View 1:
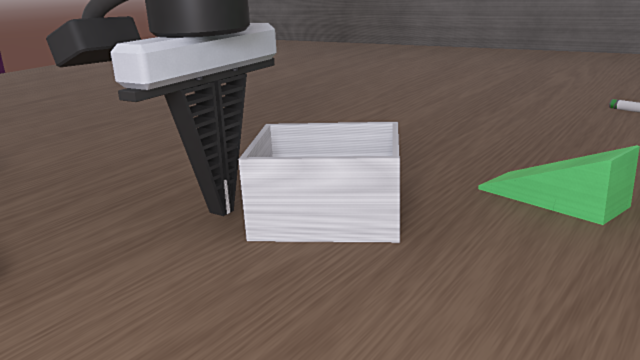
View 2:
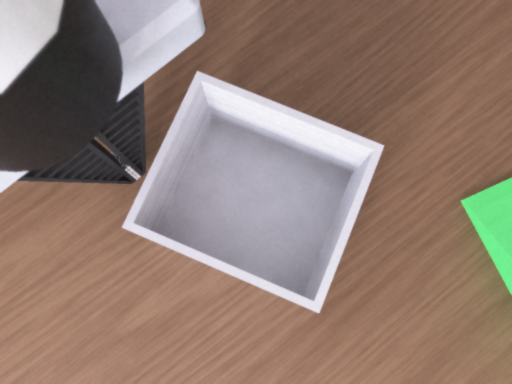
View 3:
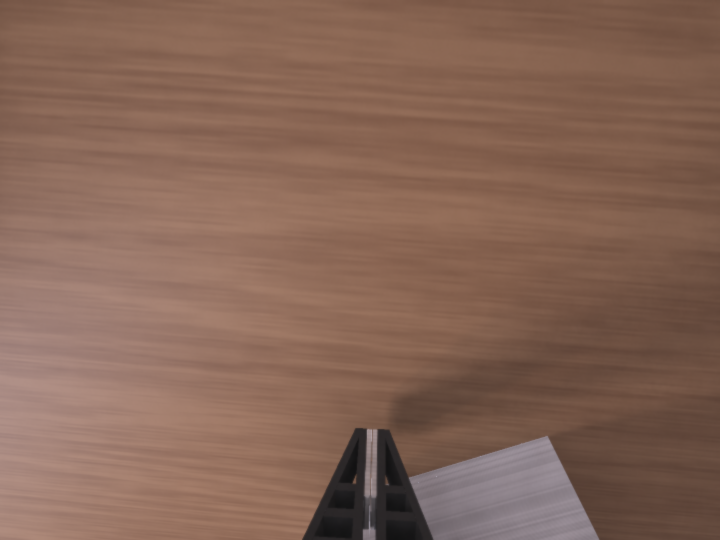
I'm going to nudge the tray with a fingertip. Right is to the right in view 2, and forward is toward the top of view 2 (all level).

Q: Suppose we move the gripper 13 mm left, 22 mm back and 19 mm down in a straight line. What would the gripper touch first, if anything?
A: The table
